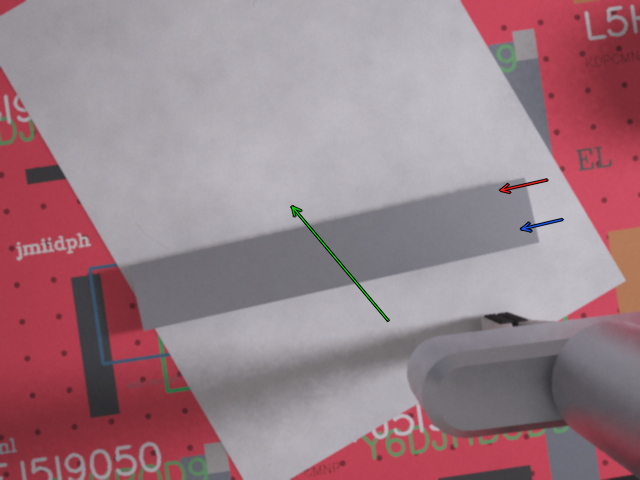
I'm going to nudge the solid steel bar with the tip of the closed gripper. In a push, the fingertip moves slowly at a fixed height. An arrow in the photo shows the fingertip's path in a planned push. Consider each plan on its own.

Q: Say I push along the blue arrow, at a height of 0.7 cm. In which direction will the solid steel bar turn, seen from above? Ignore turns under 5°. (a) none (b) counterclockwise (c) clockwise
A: a

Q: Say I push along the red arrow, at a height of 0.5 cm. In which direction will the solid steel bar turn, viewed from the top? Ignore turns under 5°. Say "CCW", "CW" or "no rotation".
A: no rotation
